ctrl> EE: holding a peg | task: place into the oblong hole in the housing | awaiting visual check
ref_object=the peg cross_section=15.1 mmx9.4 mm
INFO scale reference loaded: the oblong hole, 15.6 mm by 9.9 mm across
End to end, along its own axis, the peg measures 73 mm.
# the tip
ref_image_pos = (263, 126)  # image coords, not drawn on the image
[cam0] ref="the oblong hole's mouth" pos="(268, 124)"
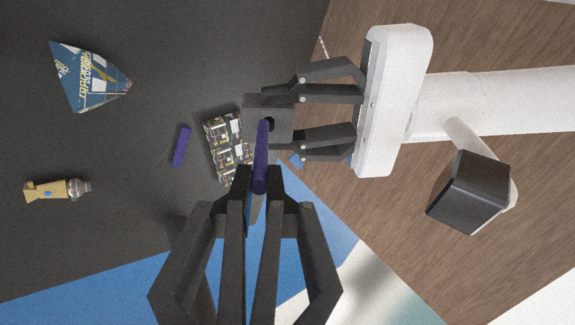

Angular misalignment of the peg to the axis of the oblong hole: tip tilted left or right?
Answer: Right
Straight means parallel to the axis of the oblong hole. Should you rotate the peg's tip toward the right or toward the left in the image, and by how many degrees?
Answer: Toward the left, 2.9°
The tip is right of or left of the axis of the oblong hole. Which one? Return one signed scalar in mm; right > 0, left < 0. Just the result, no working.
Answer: -4.4
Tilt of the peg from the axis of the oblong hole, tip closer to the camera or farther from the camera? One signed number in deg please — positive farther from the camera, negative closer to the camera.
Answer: 1.2
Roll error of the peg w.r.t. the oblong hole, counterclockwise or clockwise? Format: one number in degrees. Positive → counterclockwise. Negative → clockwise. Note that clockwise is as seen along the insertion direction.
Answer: 0.0
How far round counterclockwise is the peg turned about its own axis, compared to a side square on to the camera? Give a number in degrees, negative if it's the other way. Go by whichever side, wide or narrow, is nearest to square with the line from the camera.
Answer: 4.3
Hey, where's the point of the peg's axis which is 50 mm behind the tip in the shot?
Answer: (260, 163)
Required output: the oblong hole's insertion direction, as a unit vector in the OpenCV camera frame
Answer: [-0.10, -0.64, 0.76]
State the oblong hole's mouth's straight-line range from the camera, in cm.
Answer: 18.8 cm
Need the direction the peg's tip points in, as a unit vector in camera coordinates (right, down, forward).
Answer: [-0.05, -0.63, 0.78]
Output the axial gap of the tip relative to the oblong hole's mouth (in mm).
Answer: 0.6 mm
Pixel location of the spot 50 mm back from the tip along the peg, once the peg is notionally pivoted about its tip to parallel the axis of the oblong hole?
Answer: (264, 164)
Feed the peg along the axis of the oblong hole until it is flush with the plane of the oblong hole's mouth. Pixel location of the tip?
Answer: (263, 125)
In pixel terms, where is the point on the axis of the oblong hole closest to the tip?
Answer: (268, 124)
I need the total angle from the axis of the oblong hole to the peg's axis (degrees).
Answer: 3.1°
